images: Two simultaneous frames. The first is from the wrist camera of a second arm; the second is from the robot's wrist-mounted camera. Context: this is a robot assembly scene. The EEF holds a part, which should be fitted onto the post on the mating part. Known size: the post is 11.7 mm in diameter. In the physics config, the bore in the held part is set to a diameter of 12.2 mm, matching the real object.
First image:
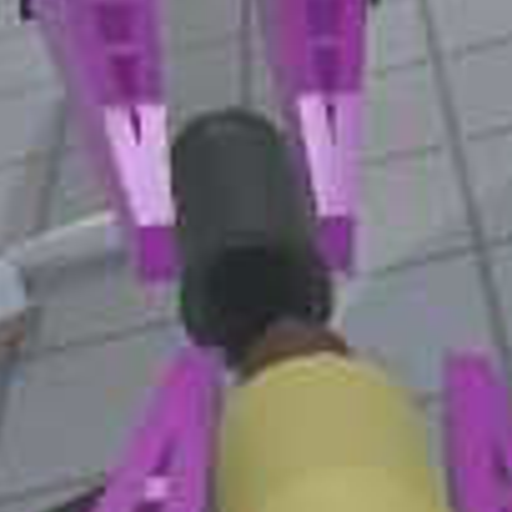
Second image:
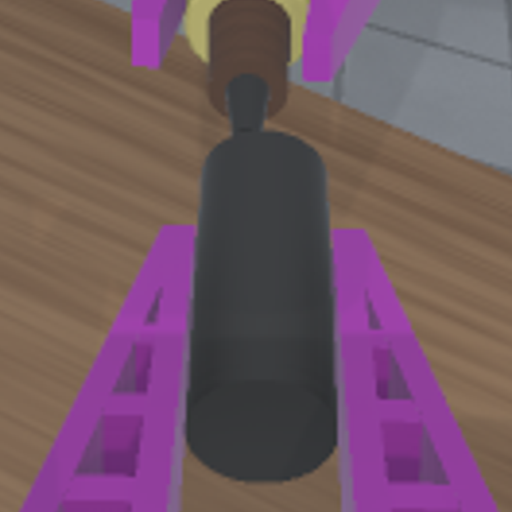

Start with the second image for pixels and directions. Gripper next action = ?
Move the part 0.002 m to the left. Then guide it straight on.
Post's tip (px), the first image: (287, 332)
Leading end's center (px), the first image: (257, 302)
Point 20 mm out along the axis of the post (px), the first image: (267, 250)
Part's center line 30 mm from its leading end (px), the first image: (234, 192)
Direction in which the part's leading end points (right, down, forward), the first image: [0.09, 0.22, -0.97]
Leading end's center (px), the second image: (264, 177)
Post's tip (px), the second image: (246, 138)
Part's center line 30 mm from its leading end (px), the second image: (262, 376)
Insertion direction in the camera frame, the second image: [0.03, -0.51, 0.86]
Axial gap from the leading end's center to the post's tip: 0.007 m
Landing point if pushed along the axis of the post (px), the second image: (264, 139)
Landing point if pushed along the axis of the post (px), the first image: (264, 333)
